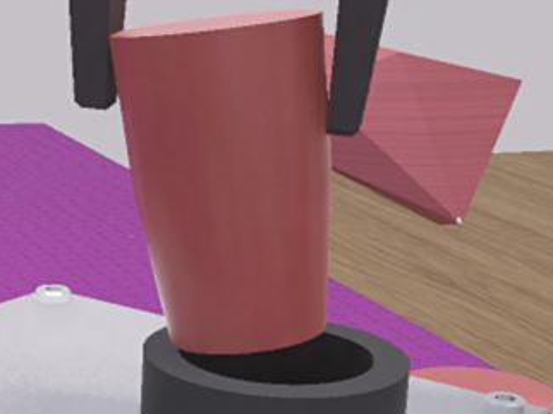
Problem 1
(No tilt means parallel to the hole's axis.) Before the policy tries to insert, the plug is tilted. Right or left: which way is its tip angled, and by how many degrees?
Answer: Right, 9.1 degrees

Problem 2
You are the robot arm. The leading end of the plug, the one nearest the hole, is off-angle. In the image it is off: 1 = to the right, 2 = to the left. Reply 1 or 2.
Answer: 1

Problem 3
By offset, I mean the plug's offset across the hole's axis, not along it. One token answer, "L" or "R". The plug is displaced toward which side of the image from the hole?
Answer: L

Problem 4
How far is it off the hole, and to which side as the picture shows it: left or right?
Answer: 4.2 mm to the left

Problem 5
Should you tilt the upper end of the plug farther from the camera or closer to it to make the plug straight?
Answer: closer

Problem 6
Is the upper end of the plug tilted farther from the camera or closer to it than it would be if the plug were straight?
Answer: farther

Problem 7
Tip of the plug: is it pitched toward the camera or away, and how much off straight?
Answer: Toward, 2.3°
